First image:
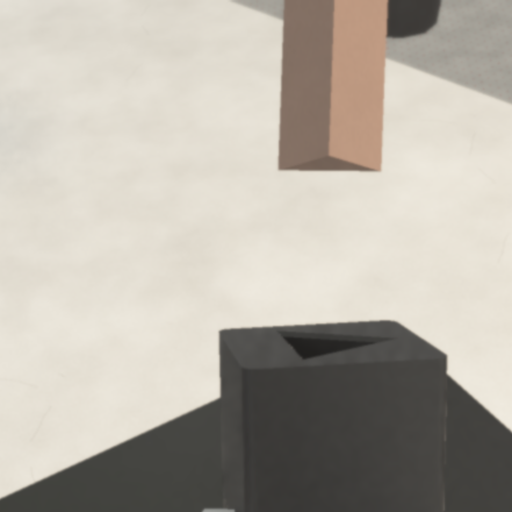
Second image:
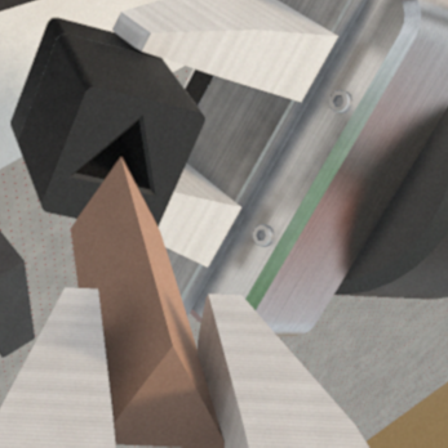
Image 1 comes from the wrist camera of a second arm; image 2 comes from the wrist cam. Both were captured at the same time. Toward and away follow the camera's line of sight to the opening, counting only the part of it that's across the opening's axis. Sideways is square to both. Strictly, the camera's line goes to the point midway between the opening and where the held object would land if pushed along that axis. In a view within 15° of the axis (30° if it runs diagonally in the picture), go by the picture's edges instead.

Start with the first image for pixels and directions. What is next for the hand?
Swing the gripped insert's tail end 2 degrees left and 13 degrees to the near side, pivoting on its tip. Roll it 16 degrees clockwise, as seen from its tail end. Move the gripped insert 0.5 mm left and 8.7 mm to the near side. Then slide it straight in.
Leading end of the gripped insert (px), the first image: x=329, y=166
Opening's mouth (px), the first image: x=325, y=342
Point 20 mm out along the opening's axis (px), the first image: x=325, y=188
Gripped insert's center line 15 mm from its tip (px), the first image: x=333, y=54
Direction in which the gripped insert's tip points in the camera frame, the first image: [-0.04, 1.00, 0.00]
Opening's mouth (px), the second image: x=122, y=162
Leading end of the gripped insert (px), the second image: x=117, y=206
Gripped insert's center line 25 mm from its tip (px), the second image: x=134, y=276
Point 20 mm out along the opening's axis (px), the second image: x=155, y=222
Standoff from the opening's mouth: 22.3 mm
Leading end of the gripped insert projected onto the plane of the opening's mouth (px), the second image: x=84, y=140
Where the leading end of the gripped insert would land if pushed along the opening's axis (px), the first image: x=329, y=327
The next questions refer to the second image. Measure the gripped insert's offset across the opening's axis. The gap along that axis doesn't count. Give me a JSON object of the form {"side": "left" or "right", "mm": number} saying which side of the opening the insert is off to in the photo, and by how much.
{"side": "left", "mm": 4.1}
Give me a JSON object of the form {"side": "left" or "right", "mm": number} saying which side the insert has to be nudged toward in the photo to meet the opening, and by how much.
{"side": "right", "mm": 4.1}
